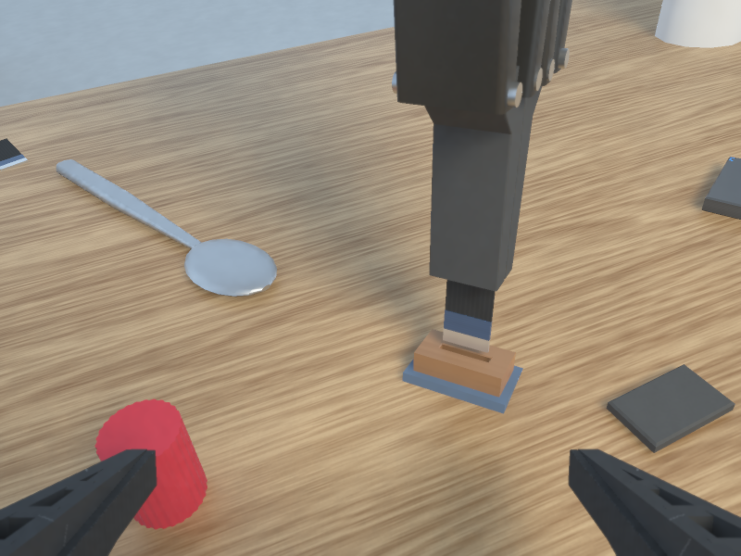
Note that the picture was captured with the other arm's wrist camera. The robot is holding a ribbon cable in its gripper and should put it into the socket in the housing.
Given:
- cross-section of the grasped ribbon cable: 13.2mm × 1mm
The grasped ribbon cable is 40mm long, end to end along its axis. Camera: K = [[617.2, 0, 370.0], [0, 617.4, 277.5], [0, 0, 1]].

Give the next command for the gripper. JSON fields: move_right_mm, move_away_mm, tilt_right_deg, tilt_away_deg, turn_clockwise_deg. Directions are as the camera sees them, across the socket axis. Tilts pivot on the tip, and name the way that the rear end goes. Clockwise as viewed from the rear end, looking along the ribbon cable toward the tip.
{"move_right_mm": 0.0, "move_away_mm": 0.0, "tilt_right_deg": 0, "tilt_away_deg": 0, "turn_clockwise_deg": 0}

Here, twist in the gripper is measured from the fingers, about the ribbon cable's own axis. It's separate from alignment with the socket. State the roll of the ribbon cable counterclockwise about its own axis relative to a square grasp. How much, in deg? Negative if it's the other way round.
0

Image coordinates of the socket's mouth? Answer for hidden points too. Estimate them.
(464, 352)

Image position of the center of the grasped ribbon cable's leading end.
(465, 345)

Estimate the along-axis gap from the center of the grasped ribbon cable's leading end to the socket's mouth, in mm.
2.4 mm

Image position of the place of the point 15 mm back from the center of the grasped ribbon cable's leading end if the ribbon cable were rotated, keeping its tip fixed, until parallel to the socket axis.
(469, 299)

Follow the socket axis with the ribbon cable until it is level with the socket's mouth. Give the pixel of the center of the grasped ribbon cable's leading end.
(464, 352)
